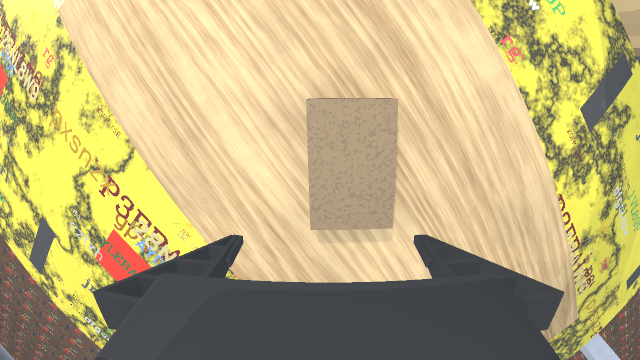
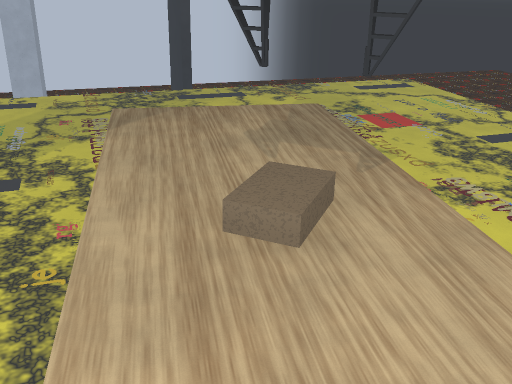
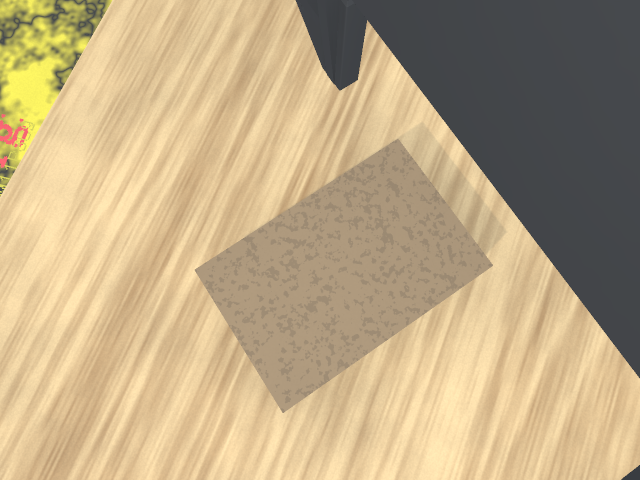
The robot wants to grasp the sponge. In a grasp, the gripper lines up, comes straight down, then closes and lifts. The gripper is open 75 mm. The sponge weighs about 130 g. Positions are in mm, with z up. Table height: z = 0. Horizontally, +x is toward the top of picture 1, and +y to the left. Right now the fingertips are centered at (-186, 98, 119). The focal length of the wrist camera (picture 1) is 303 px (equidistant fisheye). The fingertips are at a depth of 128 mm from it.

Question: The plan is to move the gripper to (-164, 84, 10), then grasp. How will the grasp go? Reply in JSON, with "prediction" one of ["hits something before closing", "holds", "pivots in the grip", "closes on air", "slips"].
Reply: {"prediction": "holds"}

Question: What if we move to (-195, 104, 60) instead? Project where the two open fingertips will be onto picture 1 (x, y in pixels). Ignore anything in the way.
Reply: (259, 208) and (379, 208)

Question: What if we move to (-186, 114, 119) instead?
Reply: (210, 237) and (378, 239)
